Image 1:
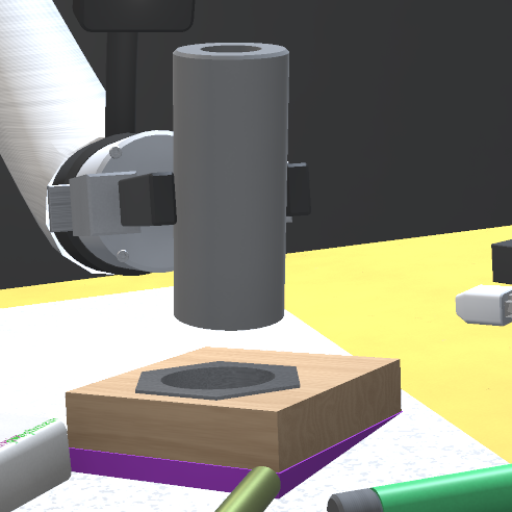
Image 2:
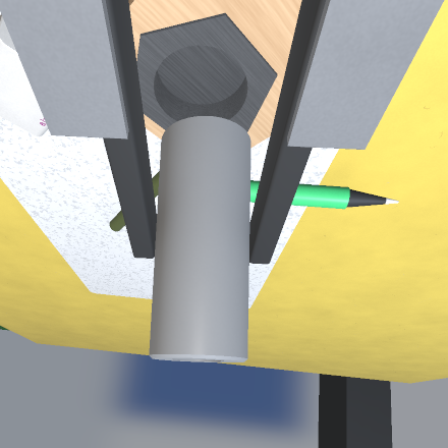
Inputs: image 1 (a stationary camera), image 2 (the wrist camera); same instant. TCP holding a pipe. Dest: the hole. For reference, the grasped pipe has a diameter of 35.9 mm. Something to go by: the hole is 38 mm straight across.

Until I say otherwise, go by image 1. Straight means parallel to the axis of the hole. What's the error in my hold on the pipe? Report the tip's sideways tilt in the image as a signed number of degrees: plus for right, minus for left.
-2.7°

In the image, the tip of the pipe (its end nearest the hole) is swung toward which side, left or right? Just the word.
left

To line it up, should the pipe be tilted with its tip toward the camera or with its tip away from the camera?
Tilt it 9.0° with its tip toward the camera.

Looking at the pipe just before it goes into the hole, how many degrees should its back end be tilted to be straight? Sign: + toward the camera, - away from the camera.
-9.0°

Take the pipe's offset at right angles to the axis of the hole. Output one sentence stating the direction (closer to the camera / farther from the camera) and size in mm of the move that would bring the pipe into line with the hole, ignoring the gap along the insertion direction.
Move it 4.7 mm farther from the camera.

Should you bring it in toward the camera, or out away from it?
Out away from it
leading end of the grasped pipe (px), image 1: (228,313)
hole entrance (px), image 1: (217,377)
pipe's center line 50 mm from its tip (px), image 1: (229,162)
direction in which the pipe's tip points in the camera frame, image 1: [0.02, 0.96, 0.29]
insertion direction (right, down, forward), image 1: [0.05, 0.99, 0.13]
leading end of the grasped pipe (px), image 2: (206,145)
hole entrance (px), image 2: (200,91)
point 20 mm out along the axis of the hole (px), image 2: (198,130)
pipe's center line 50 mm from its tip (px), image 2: (201,266)
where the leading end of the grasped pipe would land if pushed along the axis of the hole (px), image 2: (207,103)
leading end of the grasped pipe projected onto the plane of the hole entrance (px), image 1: (231,380)
